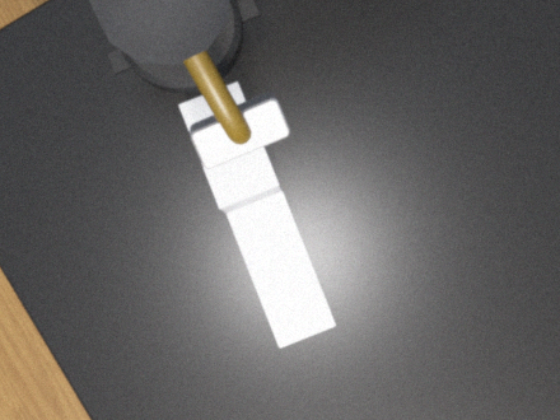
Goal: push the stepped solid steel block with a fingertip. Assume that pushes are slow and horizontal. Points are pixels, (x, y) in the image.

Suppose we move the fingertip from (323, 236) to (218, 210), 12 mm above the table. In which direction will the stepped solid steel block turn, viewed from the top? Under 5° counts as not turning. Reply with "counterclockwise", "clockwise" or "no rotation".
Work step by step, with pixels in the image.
In the image, it goes mostly left.
The center of mass is at (244, 178).
The push's line passes below the center of mass.
Pushing left, below the center of mass, turns it clockwise.
Answer: clockwise
